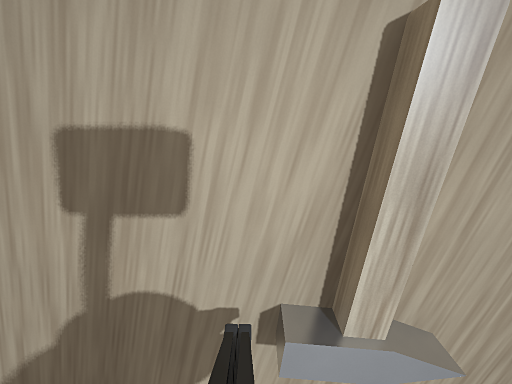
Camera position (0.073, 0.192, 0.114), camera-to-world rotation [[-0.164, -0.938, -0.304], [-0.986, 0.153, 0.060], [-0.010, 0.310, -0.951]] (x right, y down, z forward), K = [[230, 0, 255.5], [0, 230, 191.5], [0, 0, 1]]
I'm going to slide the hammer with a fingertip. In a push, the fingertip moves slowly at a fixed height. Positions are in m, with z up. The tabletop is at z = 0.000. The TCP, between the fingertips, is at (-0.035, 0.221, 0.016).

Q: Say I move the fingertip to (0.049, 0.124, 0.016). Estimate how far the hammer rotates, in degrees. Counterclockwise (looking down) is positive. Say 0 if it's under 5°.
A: -11
